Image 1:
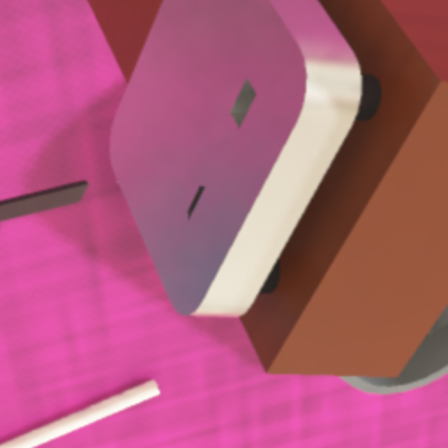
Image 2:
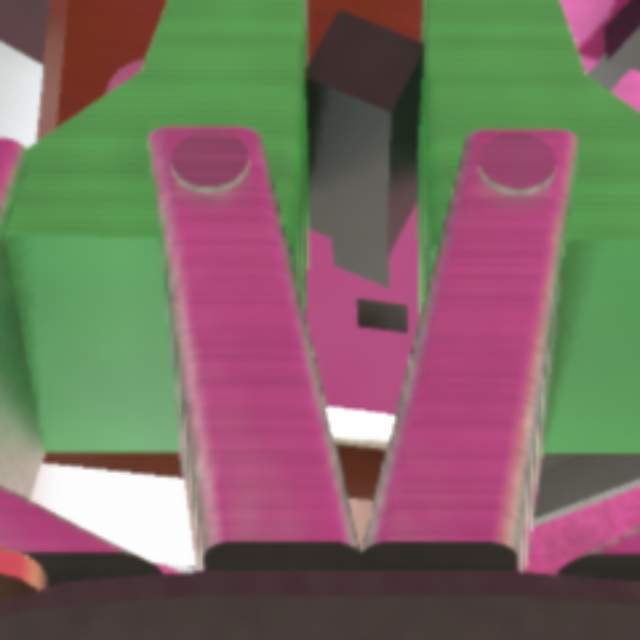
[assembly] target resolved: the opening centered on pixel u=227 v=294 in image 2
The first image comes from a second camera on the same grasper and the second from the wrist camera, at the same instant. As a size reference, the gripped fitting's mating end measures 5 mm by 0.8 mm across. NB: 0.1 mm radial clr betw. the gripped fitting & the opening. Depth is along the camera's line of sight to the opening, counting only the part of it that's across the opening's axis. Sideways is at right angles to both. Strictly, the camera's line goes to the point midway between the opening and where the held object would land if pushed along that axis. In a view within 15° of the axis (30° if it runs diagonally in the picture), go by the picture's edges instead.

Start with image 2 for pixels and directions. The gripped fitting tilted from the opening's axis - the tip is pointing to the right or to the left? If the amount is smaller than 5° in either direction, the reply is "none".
right
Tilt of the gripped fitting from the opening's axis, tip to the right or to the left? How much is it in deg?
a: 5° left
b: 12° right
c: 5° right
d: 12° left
b
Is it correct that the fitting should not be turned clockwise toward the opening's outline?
Yes
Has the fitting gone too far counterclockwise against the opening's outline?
No
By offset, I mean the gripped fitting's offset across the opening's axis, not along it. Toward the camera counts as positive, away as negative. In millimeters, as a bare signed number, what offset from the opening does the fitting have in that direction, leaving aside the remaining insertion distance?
4.5
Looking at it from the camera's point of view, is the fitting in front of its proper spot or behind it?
front
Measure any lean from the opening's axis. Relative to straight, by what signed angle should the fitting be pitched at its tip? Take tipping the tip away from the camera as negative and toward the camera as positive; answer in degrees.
+13°
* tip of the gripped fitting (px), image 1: [83, 189]
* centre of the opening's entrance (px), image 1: [195, 201]
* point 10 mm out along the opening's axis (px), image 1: [116, 196]
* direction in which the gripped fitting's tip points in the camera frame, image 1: [0.96, -0.24, 0.16]
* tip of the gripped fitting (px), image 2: [362, 273]
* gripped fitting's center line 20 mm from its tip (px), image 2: [363, 158]
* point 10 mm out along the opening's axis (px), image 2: [254, 236]
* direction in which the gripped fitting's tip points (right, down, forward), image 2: [-0.03, 0.48, 0.88]
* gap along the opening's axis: 18.7 mm
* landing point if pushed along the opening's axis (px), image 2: [303, 381]
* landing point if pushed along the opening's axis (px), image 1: [241, 199]
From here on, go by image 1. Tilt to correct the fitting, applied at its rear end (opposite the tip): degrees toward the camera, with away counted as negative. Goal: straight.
5°
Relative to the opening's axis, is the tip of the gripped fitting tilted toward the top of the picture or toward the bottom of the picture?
up
